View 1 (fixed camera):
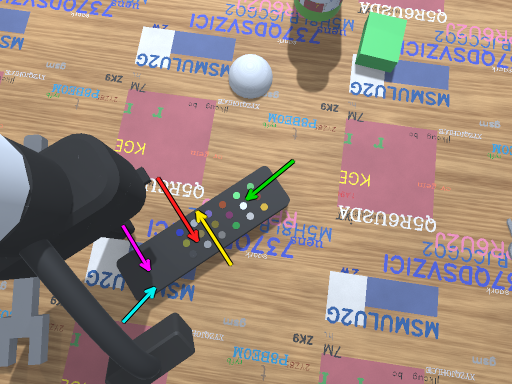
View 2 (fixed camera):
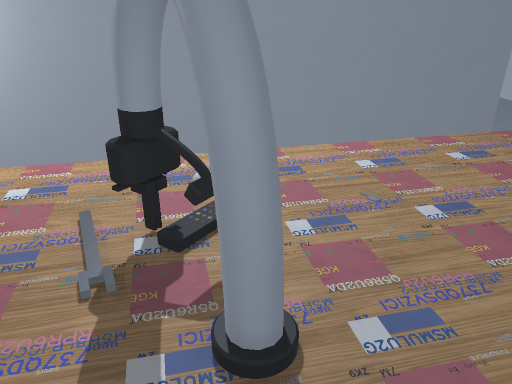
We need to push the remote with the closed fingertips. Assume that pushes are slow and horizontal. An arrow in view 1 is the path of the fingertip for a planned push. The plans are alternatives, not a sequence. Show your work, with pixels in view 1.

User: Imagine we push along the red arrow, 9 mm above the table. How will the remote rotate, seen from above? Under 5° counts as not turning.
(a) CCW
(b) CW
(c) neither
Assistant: Center of mass: (205, 232)
Path: (158, 178) to (196, 240)
Looking along the push, its line passes 11 mm right of the center of mass.
Pushing on the right turns it counterclockwise.
Answer: a

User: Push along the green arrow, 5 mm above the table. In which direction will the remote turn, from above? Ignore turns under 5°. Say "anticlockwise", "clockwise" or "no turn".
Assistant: Center of mass: (205, 232)
Path: (292, 161) to (247, 198)
The line of the push goes through the center of mass.
That leaves almost no lever to turn it.
Answer: no turn

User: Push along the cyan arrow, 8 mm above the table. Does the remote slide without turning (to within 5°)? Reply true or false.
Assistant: Center of mass: (205, 232)
Path: (123, 321) to (154, 288)
The line of the push goes through the center of mass.
That leaves almost no lever to turn it.
Answer: true
